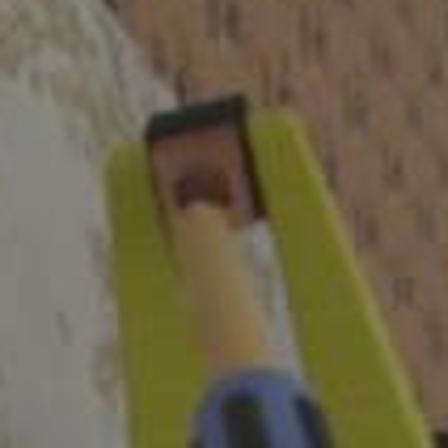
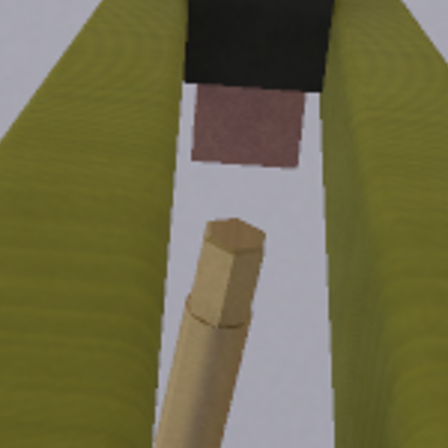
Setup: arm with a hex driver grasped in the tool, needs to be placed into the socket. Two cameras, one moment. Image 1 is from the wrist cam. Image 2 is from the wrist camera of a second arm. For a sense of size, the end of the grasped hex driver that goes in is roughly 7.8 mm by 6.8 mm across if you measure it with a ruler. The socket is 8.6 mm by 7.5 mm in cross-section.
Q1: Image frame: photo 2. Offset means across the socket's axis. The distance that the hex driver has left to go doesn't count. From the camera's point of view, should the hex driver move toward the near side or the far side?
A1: Toward the far side.
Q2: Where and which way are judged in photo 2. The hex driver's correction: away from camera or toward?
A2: Away from the camera.
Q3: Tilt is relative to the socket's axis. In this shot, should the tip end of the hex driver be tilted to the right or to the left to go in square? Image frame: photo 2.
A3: It should be tilted to the left.
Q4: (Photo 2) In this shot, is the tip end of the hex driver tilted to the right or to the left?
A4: It's tilted to the right.
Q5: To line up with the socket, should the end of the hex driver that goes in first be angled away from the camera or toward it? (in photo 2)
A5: toward
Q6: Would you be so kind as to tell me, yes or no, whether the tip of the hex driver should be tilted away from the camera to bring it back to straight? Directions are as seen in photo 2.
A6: No
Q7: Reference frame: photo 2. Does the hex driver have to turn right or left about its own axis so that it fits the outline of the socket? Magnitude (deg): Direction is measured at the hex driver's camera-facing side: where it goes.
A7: 2° right
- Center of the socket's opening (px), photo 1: (202, 192)
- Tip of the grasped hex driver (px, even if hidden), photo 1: (200, 228)
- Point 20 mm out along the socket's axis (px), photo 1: (194, 227)
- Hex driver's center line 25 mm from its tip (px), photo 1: (218, 290)
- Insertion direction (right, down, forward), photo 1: [0.02, -0.43, 0.90]
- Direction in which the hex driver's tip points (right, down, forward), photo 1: [-0.11, -0.49, 0.86]
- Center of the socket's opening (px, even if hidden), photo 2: (244, 132)
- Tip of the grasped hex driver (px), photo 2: (236, 233)
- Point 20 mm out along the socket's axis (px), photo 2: (230, 276)
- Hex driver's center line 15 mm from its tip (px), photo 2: (210, 343)
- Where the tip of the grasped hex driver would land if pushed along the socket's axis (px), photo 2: (245, 142)
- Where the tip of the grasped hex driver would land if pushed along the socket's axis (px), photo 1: (205, 207)
